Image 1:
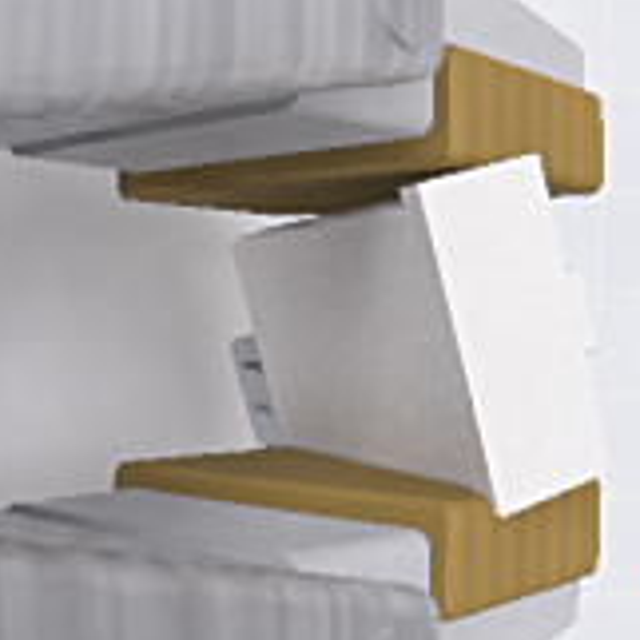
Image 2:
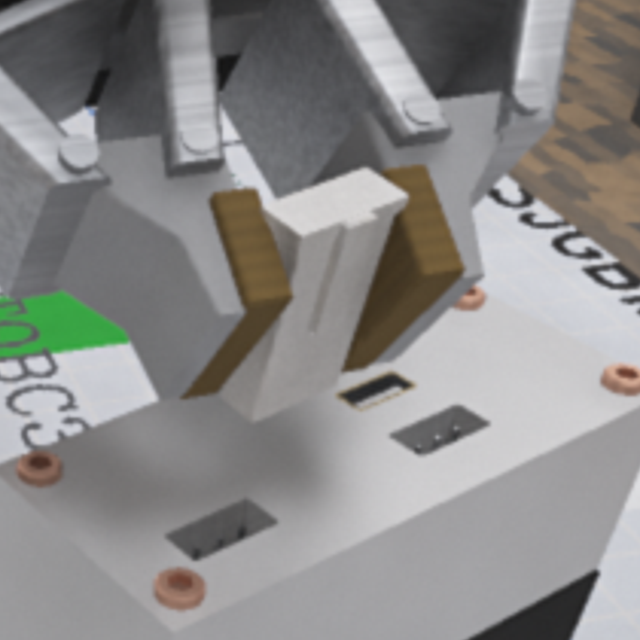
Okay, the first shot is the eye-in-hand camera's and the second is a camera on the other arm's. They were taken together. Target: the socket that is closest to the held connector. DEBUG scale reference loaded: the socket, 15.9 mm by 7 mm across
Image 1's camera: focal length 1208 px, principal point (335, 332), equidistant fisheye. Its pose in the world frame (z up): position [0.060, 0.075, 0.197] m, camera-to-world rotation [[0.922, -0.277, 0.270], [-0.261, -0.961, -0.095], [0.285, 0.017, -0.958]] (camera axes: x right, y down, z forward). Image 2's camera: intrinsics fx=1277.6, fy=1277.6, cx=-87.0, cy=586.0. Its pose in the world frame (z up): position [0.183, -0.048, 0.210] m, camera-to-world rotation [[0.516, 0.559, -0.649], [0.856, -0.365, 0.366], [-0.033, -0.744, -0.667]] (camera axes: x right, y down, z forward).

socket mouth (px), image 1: (289, 416)
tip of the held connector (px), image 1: (297, 332)
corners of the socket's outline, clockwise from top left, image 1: (227, 340), (302, 318), (348, 488), (276, 512)
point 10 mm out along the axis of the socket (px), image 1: (319, 426)
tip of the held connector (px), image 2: (278, 391)
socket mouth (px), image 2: (221, 529)
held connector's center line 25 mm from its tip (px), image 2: (325, 233)
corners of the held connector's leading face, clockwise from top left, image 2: (218, 396), (304, 360), (337, 386), (251, 425)
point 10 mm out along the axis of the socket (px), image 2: (231, 472)
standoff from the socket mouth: 19.0 mm
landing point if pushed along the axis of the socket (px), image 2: (258, 501)
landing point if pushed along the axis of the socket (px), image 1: (241, 328)
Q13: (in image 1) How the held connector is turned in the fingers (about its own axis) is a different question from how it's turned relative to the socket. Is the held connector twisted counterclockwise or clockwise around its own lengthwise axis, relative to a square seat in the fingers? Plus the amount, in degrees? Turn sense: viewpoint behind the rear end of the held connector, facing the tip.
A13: counterclockwise, 17 deg
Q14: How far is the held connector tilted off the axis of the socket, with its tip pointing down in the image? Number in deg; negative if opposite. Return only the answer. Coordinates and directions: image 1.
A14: 1
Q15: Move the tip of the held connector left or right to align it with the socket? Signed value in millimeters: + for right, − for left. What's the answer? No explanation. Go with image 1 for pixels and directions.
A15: 4.2
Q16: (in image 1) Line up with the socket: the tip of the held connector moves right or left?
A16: right
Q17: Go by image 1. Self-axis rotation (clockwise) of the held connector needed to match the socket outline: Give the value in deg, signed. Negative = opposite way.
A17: 0
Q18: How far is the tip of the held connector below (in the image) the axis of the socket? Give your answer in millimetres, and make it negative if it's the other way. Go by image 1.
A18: -7.8
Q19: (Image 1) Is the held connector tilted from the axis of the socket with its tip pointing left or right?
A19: left
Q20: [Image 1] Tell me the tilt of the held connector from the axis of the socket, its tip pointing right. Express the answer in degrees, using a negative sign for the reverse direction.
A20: -8
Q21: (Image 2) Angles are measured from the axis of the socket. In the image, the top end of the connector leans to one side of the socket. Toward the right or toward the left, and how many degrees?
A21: Toward the right, 5°
